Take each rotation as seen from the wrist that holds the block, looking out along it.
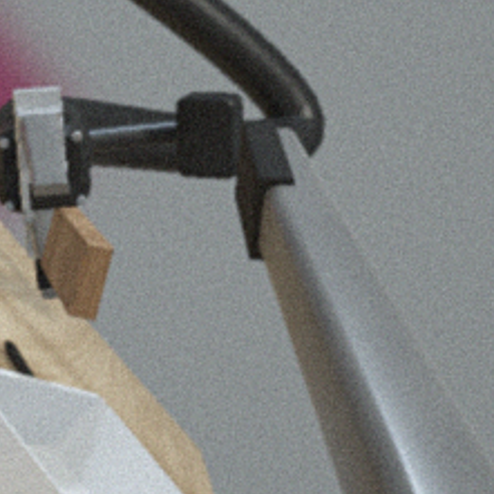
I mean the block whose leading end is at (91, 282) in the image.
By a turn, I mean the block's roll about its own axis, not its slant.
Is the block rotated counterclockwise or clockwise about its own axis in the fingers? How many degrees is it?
19° counterclockwise
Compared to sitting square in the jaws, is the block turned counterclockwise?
Yes
